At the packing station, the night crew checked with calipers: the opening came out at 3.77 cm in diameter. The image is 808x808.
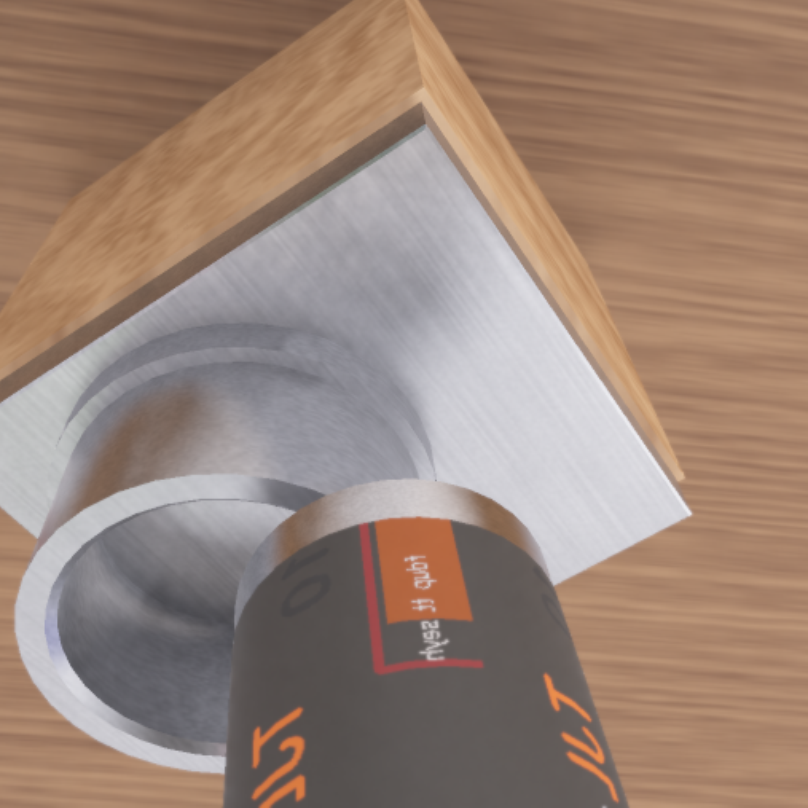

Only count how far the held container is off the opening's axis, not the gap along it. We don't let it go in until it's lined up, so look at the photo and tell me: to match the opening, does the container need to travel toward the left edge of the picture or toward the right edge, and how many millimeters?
Toward the left edge, 17.0 mm

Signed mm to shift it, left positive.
17.0 mm

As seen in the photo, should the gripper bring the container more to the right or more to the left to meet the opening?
It should bring it more to the left.

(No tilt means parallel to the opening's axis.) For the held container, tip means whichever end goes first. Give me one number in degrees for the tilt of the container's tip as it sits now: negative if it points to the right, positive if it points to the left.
+3°

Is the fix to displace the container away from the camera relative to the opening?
Yes

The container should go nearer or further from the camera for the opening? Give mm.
Further, 14.0 mm.

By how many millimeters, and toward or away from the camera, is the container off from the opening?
14.0 mm toward the camera.

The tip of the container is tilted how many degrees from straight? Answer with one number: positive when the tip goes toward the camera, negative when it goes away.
-2°

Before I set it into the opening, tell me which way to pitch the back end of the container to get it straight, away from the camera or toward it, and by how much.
Away from the camera by 2°
